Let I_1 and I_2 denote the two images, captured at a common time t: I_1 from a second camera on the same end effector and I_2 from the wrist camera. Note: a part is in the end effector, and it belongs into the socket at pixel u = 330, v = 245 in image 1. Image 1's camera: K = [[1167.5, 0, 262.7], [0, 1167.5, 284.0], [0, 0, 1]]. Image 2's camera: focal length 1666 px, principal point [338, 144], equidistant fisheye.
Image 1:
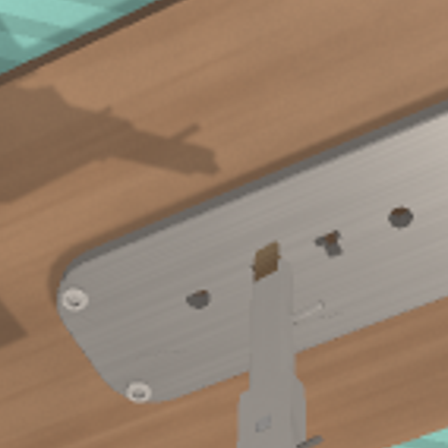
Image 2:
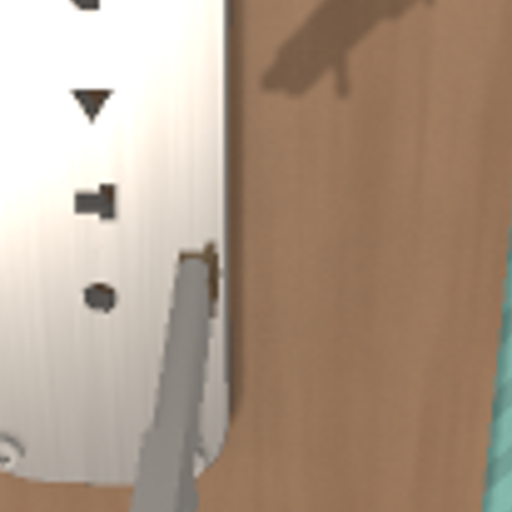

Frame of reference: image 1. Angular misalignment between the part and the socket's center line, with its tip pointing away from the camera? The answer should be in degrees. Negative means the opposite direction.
0
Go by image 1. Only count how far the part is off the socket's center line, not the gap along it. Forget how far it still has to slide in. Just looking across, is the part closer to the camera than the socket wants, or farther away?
closer
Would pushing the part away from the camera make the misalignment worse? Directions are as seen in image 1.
No
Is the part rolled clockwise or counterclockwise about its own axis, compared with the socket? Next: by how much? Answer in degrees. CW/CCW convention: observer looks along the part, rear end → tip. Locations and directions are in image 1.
Can't tell exactly from this view: somewhere between 13 deg clockwise and 21 deg counterclockwise. I'd look again from closer, or from another side.
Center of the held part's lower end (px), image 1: [272, 254]
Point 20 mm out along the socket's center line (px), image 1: [335, 309]
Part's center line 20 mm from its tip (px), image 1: [272, 327]
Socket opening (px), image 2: [95, 202]
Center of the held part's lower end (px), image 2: [199, 257]
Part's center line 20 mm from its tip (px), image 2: [184, 368]
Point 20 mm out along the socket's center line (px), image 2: [72, 295]
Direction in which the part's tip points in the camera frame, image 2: [0.00, -0.47, 0.88]
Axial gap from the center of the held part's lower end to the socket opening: 19 mm
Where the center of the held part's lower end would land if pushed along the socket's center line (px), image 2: [211, 169]
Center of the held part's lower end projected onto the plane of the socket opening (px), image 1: [272, 195]
